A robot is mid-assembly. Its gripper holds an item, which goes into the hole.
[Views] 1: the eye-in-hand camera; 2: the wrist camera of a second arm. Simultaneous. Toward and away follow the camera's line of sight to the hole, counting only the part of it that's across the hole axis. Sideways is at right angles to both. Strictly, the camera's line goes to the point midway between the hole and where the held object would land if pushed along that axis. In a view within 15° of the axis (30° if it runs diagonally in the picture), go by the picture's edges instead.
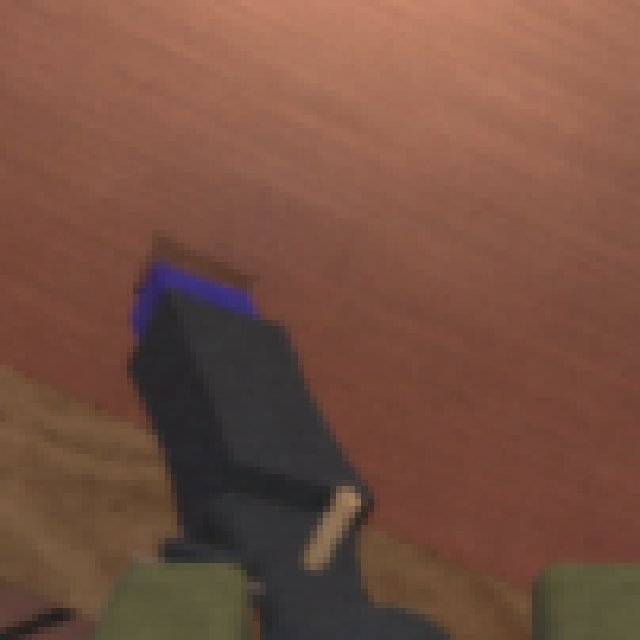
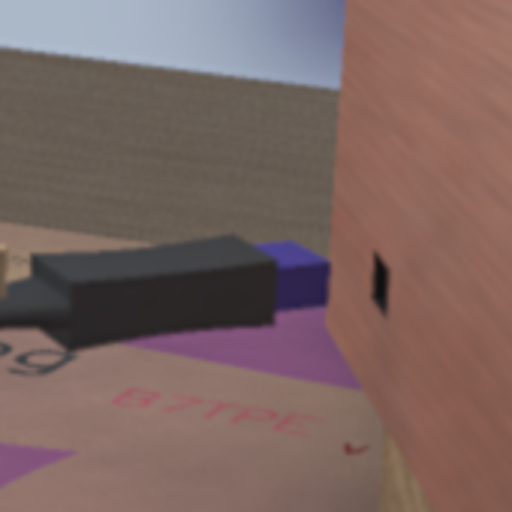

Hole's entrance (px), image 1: (194, 284)
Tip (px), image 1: (188, 303)
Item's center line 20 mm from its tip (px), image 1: (233, 412)
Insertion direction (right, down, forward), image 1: [0.00, -0.24, 0.97]
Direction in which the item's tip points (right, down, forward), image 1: [-0.30, -0.38, 0.87]
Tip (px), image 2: (311, 272)
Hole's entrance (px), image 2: (380, 284)
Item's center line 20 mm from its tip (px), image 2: (174, 288)
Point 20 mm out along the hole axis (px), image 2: (231, 283)
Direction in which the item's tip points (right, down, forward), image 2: [0.80, -0.07, 0.59]
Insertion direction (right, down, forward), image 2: [0.96, 0.02, 0.29]
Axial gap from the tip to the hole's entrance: 9.4 mm
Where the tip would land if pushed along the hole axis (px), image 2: (381, 273)
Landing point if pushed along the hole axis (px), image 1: (199, 272)
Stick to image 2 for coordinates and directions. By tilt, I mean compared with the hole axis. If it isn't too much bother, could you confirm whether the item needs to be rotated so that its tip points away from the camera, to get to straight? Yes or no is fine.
No
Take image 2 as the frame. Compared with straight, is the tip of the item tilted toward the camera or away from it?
The tip is tilted 19° away from the camera.
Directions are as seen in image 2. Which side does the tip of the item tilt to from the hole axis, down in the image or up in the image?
Up
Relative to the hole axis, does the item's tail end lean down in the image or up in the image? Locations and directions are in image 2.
Down
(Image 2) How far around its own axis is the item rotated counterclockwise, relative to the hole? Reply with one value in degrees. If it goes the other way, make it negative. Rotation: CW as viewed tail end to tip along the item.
-2
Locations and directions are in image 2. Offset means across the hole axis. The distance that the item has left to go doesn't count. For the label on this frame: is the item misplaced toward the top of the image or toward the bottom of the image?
Top
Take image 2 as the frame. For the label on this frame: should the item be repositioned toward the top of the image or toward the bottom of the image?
Bottom
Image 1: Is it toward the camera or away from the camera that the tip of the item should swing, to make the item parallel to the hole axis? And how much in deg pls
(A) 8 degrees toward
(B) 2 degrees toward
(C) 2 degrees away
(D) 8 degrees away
C
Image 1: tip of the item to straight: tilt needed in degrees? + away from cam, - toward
+2°
